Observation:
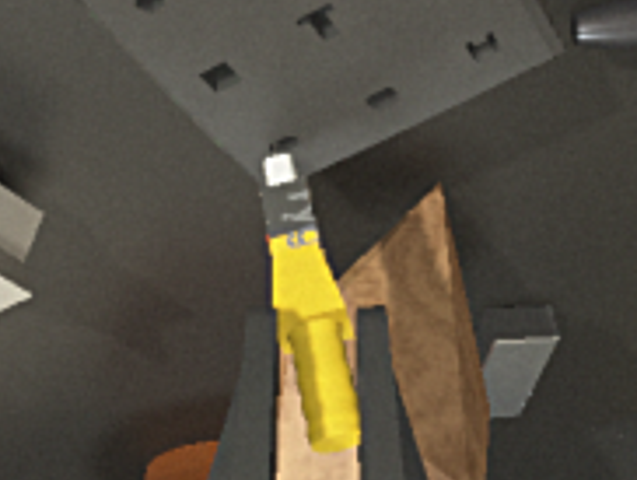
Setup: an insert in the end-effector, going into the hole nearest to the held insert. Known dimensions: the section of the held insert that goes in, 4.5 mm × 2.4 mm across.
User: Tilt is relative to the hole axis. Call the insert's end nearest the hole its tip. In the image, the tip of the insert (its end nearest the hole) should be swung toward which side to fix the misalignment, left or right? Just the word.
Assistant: right
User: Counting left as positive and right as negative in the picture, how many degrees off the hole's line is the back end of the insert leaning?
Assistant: -5°
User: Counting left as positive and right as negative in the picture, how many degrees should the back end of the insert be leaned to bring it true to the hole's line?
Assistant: 5°
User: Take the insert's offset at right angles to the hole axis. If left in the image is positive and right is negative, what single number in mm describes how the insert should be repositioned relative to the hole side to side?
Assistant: -1.2 mm
